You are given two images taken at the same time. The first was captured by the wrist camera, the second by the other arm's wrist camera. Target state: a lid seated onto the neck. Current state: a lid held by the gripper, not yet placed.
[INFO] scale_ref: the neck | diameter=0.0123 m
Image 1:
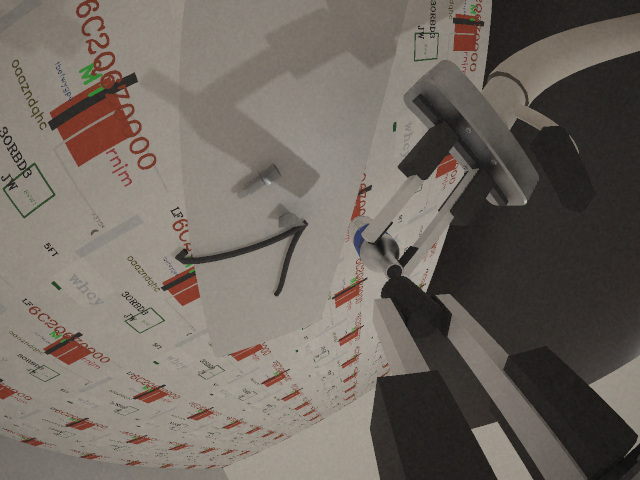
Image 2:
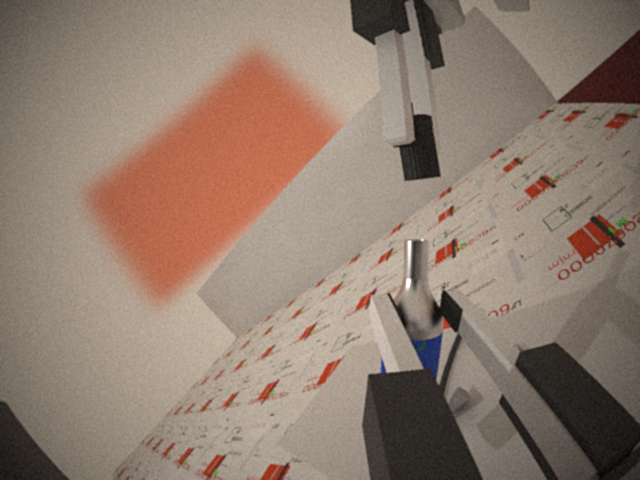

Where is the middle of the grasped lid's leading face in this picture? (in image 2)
[422, 179]
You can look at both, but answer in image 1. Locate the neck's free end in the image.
[394, 272]
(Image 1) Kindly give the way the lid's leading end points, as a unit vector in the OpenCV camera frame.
[-0.19, -0.28, 0.94]
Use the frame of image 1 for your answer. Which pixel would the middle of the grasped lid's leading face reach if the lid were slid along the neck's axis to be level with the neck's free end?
[383, 271]
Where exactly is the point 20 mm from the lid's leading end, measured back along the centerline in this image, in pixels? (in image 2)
[416, 139]
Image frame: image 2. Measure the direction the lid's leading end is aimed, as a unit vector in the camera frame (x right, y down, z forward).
[0.16, 0.98, 0.15]
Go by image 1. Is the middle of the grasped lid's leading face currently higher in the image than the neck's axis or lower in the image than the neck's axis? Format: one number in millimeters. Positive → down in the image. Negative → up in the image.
0
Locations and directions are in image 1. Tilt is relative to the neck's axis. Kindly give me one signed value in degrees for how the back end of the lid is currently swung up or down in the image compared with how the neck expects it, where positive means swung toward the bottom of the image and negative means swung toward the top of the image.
+2.0°
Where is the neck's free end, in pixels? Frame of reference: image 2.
[416, 239]
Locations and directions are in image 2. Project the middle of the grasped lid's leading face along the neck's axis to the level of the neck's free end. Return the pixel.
[423, 239]
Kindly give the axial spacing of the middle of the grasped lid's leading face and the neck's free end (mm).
30 mm
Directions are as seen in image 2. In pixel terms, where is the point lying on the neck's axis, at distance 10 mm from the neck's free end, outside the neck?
[416, 218]
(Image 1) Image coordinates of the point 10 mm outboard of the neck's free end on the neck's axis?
[398, 278]
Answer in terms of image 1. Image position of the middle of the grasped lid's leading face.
[396, 291]
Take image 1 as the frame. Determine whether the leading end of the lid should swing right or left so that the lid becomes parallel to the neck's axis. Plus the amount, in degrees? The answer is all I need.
right, 9.5 degrees
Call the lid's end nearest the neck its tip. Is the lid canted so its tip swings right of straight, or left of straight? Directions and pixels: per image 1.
Left
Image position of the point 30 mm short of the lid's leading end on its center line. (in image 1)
[424, 320]
